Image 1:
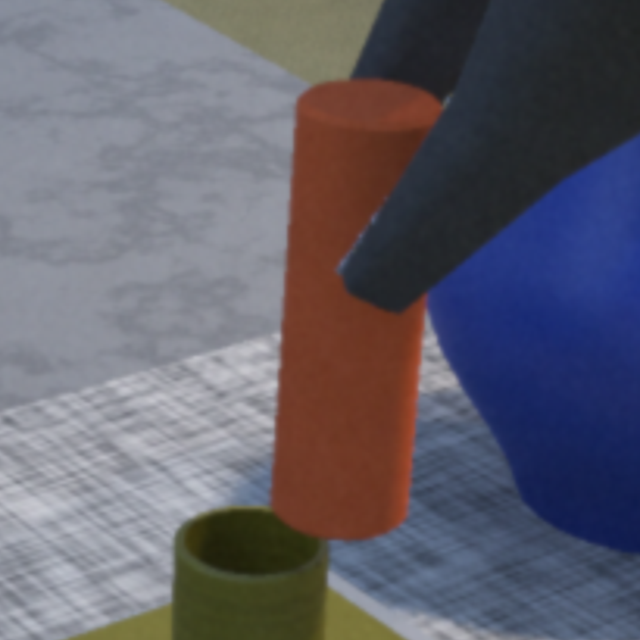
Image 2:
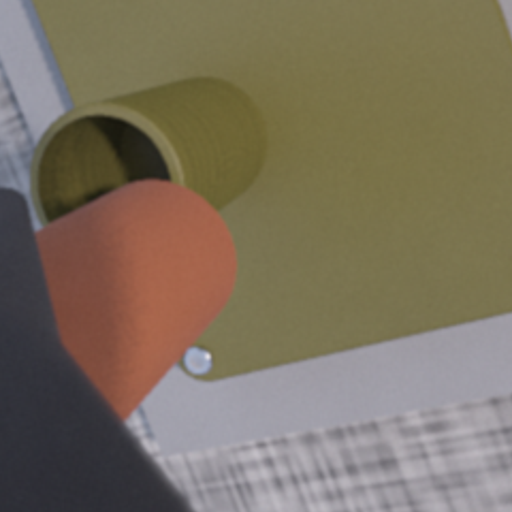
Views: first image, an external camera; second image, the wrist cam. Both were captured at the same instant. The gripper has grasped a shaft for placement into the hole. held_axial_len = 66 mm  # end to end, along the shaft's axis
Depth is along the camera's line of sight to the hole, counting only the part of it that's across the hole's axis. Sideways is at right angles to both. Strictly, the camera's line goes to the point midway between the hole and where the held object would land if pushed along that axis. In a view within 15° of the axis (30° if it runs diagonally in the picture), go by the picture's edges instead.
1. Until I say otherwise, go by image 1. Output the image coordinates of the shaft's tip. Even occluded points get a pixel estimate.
(338, 510)
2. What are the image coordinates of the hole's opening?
(251, 541)
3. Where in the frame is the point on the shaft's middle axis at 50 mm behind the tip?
(361, 206)
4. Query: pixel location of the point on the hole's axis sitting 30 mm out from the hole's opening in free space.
(258, 367)
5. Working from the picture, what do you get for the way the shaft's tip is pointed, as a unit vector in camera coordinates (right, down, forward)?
[-0.03, 0.92, 0.39]
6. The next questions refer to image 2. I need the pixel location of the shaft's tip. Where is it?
(159, 257)
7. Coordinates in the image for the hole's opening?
(102, 189)
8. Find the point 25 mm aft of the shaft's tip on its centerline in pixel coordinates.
(78, 321)
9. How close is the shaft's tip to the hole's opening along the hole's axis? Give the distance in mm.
8.0 mm
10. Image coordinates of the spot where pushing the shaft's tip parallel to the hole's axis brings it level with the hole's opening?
(180, 242)
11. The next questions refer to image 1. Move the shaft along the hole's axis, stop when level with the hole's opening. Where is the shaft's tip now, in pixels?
(335, 556)
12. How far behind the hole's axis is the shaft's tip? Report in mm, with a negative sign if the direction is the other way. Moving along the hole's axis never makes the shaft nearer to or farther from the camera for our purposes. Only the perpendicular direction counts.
-3.2
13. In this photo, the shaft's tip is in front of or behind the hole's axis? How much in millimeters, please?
In front, 3.2 mm
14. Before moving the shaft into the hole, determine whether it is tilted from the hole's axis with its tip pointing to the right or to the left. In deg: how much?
Left, 1°
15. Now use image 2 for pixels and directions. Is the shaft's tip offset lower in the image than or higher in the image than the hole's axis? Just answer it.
Lower
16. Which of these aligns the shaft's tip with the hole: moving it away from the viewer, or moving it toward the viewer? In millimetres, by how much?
Away, 6.2 mm
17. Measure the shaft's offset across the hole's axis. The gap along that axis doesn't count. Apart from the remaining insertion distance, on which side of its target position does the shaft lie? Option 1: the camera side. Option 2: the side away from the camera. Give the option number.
1
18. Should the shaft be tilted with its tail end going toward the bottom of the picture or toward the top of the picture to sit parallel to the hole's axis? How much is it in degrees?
Up, 1°
